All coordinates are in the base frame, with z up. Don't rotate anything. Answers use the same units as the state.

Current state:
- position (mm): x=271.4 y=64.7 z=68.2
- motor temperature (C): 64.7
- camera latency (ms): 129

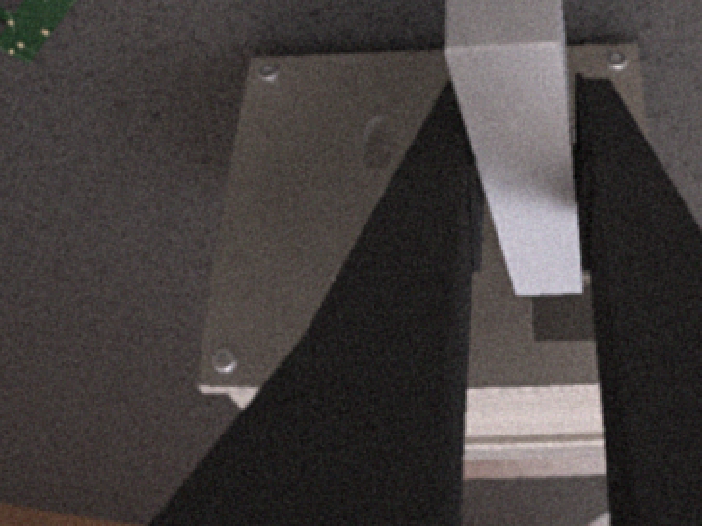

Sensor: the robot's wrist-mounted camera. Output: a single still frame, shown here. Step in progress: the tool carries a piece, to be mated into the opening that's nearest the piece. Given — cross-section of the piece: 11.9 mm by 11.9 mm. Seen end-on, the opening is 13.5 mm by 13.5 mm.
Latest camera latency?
129 ms
